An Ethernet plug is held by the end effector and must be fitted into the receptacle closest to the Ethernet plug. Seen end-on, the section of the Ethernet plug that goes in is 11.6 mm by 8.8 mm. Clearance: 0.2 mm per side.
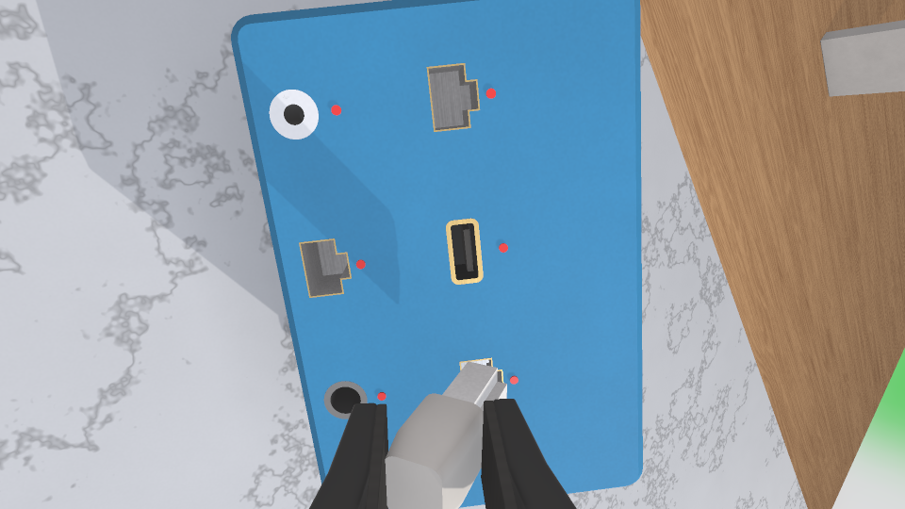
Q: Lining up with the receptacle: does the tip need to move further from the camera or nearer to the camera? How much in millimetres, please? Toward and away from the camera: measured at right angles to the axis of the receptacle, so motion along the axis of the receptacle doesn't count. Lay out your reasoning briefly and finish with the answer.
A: Tip at (482, 387), receptacle at (478, 383)
Gap along the axis ≈ 10.0 mm
Pushed straight in, it lands at (477, 365)
Its miss has a component of 17.9 px nearer to the camera
Scale that way ≈ 3.83 px/mm
Offset = 17.9 / 3.83 = 4.7 mm
=> Further, 4.7 mm

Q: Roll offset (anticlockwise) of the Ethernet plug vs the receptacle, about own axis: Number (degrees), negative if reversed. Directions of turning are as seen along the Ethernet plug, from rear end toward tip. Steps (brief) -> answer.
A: Across its tip, its midline runs from (463, 383) to (502, 392)
Matched to the receptacle, that would run from (463, 385) to (502, 390)
So it's rolled about 6° clockwise
=> -6

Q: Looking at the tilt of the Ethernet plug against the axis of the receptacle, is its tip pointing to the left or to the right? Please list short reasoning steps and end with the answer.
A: Tip at (482, 387)
30 mm back along its center line: (419, 483)
If it were straight, that would be at (504, 484)
The difference has a component of 84.3 px to the left
At about 6.18 px/mm, that's 84.3 / 6.18 = 13.6 mm
Its rear end leans asin(13.6 / 30) = 27° that way, so its tip points to the right
=> Right

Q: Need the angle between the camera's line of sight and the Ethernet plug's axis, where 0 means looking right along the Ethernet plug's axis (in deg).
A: 38°

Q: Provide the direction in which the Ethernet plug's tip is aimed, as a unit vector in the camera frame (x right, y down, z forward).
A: [0.40, -0.30, 0.87]

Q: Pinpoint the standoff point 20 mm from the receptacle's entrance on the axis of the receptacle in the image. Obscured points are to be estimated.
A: (488, 434)
